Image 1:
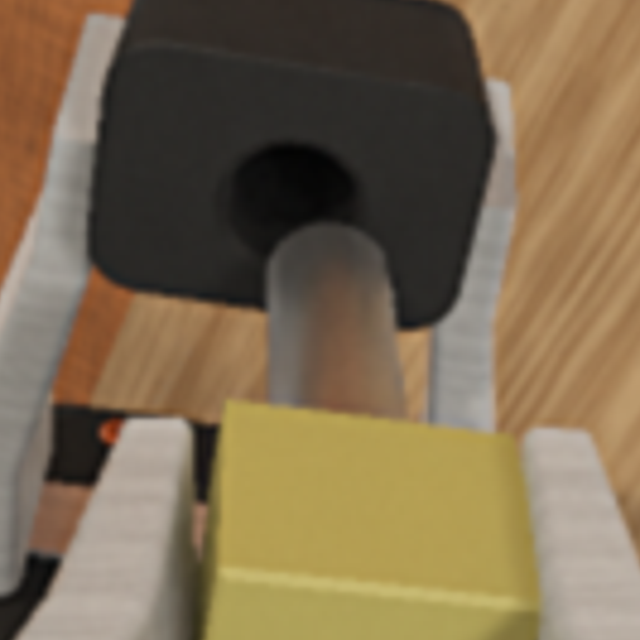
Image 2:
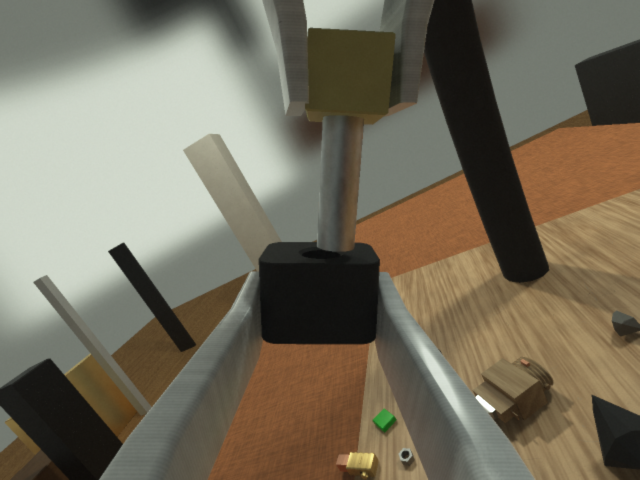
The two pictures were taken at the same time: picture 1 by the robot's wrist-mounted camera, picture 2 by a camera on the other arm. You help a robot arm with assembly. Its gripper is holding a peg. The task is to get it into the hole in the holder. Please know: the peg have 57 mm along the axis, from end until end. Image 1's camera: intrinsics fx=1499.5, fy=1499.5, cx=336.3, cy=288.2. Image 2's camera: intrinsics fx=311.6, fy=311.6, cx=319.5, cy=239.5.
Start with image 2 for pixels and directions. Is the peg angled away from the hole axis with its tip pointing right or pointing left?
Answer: left

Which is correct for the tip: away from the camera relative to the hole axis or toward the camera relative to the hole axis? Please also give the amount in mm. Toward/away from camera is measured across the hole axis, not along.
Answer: toward, 5.0 mm

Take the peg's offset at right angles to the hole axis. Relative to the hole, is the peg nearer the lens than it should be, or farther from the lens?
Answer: Nearer

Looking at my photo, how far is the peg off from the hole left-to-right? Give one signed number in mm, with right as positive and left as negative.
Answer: +4.7 mm
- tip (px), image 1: [327, 277]
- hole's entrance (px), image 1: [291, 208]
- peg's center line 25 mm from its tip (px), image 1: [338, 425]
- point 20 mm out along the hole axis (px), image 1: [285, 311]
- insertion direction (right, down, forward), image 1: [0.00, -0.49, 0.87]
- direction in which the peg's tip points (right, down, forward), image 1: [-0.04, -0.50, 0.86]
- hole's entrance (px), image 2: [321, 252]
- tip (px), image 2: [335, 246]
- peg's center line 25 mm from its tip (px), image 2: [340, 166]
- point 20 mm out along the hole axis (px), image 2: [321, 192]
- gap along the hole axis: 3.4 mm
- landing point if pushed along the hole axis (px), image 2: [335, 256]
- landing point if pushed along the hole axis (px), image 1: [327, 260]

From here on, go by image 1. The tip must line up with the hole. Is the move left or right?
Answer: left

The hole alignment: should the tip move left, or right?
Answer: left
